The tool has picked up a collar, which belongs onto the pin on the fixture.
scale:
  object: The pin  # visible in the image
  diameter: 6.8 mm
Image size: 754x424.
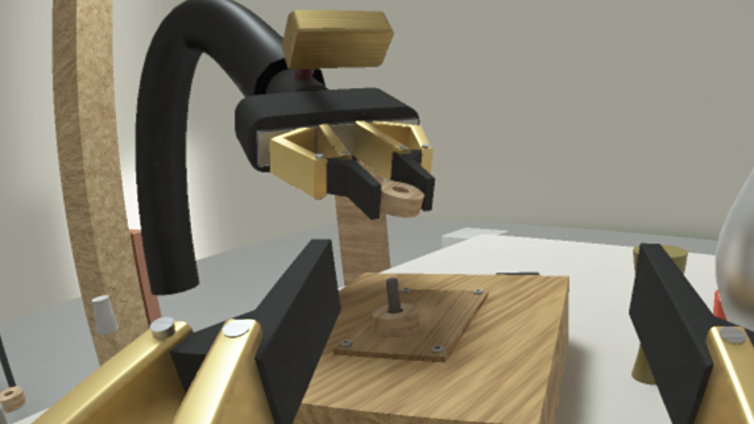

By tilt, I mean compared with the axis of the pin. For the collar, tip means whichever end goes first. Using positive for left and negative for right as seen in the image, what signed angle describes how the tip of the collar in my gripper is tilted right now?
17°
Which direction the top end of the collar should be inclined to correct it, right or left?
It should be inclined to the left.
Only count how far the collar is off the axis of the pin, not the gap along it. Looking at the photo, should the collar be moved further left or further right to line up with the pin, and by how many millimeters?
Further left, 5.5 mm
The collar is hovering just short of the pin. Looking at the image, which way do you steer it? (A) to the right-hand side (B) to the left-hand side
B
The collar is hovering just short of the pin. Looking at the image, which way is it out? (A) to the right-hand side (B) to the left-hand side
A
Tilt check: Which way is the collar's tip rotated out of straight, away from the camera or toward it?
The tip is rotated 13° away from the camera.
